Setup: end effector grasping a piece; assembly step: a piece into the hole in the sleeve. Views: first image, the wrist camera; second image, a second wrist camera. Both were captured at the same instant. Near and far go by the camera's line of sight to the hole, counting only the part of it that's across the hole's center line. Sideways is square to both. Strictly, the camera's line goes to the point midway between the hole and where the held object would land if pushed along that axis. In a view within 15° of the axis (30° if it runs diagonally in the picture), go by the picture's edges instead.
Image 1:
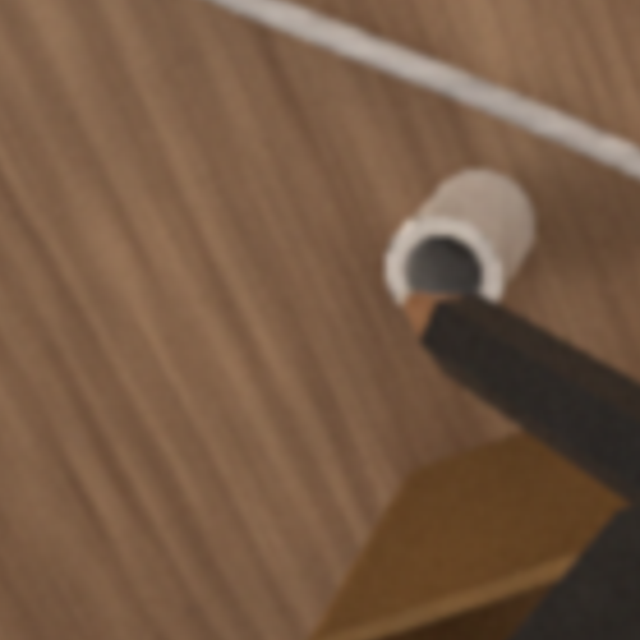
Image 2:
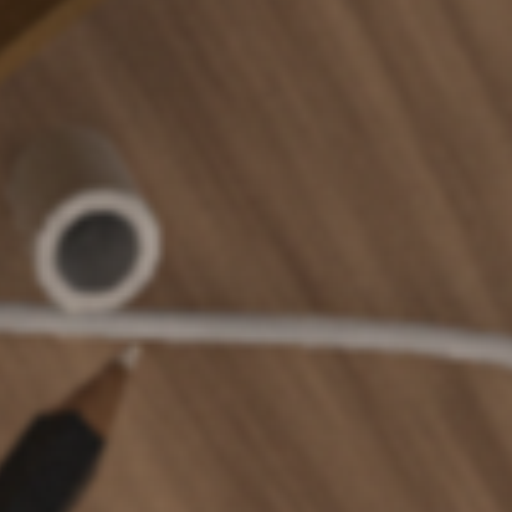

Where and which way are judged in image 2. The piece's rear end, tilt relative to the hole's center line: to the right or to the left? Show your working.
Leading end at (134, 347)
30 mm back along its center line: (39, 483)
If it were straight, that would be at (180, 447)
The difference has a component of 144.4 px to the left
At about 9.33 px/mm, that's 144.4 / 9.33 = 15.5 mm
Its rear end leans asin(15.5 / 30) = 31° that way, so its leading end points to the right
=> Left
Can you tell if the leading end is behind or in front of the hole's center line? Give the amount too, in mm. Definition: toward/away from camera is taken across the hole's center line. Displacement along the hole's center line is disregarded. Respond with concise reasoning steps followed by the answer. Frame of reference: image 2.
Image 2: leading end at (134, 347), hole at (97, 252)
Image 1: leading end at (401, 296), hole at (443, 273)
Let g be the gap along the axis, d the offset away from image 2's camera, and s the offset to the right in image 2
s ≈ -0.7 mm
In image 2 it looks 12.3 mm out along the axis: 0.35 g + 0.94 d = 12.3
In image 1 it looks 5.5 mm out along the axis: 0.34 g - 0.6 d + 0.73 s = 5.5
Solving: g = 24.6 mm, d = 3.9 mm
=> Behind, 3.9 mm
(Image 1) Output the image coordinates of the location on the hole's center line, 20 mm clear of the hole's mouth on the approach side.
(412, 314)
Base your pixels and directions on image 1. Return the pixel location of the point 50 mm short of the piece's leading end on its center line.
(558, 394)
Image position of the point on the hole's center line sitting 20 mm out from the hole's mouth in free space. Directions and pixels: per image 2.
(121, 305)
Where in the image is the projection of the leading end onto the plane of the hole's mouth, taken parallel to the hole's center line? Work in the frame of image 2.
(103, 279)
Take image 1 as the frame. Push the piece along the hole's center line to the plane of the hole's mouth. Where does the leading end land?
(441, 246)
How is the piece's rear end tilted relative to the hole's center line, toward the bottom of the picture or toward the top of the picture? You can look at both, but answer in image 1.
Up
